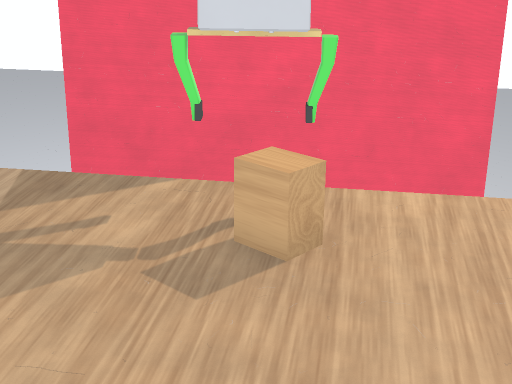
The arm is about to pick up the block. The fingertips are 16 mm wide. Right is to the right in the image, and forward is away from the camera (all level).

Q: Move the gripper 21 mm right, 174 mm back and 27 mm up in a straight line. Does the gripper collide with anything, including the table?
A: No
